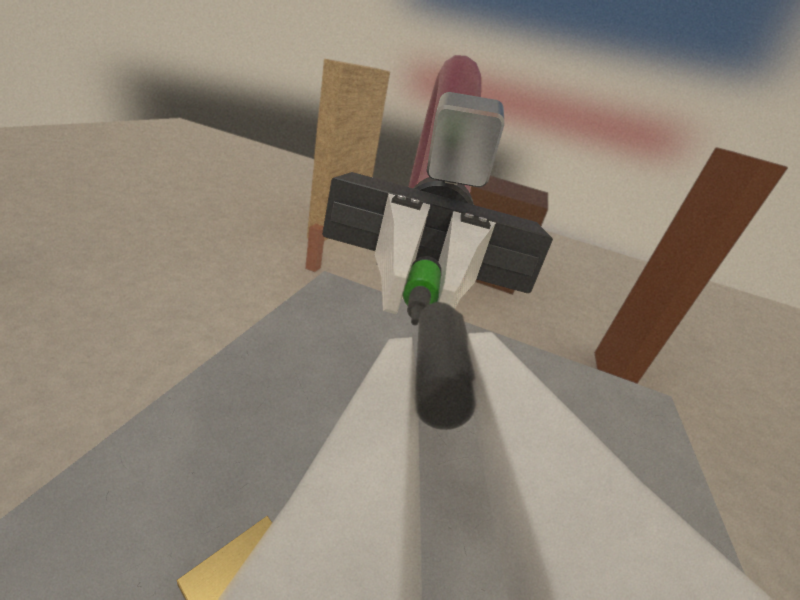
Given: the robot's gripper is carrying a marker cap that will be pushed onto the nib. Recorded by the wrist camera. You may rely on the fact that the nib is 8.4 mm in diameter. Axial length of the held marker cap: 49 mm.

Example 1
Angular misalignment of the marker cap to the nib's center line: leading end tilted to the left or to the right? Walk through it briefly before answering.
Leading end at (438, 320)
30 mm back along its center line: (441, 362)
If it were straight, that would be at (434, 367)
The difference has a component of 6.0 px to the right
At about 3.8 px/mm, that's 6.0 / 3.8 = 1.6 mm
Its rear end leans asin(1.6 / 30) = 3° that way, so its leading end points to the left
Answer: left

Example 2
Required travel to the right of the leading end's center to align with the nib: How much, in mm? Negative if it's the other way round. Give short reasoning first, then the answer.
Leading end at (438, 320), nib at (414, 322)
Gap along the axis ≈ 0.7 mm
Pushed straight on, it lands at (438, 319)
Its miss has a component of 23.5 px to the right
Scale that way ≈ 2.95 px/mm
Offset = 23.5 / 2.95 = 8.0 mm
Answer: -8.0

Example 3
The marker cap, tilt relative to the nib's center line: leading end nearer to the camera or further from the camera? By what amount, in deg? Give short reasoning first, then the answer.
Leading end at (438, 320)
30 mm back along its center line: (441, 362)
If it were straight, that would be at (434, 367)
The difference has a component of 6.6 px nearer to the camera
At about 3.26 px/mm, that's 6.6 / 3.26 = 2.0 mm
Its rear end leans asin(2.0 / 30) = 4° that way, so its leading end points further from the camera
Answer: further, 4 deg

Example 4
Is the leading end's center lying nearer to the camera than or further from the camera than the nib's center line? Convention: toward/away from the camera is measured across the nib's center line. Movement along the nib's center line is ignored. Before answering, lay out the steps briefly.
Leading end at (438, 320), nib at (414, 322)
Gap along the axis ≈ 0.7 mm
Pushed straight on, it lands at (438, 319)
Its miss has a component of 6.2 px nearer to the camera
Scale that way ≈ 2.67 px/mm
Offset = 6.2 / 2.67 = 2.3 mm
Answer: nearer
